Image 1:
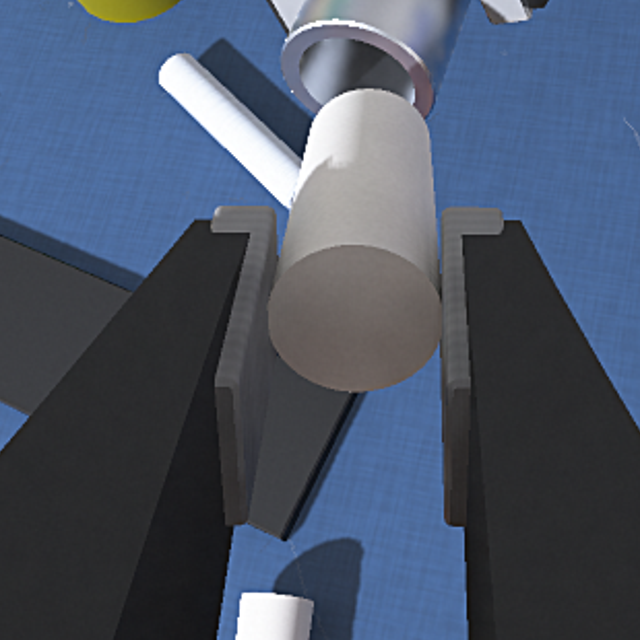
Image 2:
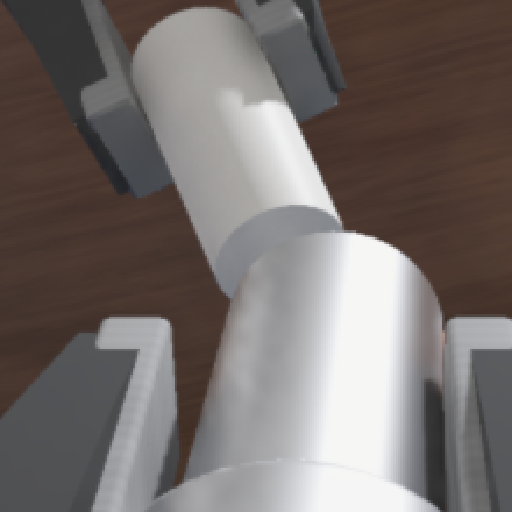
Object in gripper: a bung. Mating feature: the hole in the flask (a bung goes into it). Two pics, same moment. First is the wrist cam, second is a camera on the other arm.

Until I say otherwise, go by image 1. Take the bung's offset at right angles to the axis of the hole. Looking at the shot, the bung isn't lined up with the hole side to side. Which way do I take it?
Left
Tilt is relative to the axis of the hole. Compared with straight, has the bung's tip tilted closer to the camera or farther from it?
Farther from the camera.
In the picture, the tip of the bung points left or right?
left
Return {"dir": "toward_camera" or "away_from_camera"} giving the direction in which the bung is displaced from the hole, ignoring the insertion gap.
{"dir": "toward_camera"}
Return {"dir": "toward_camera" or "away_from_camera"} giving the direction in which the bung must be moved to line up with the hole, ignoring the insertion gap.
{"dir": "away_from_camera"}
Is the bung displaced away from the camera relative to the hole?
No
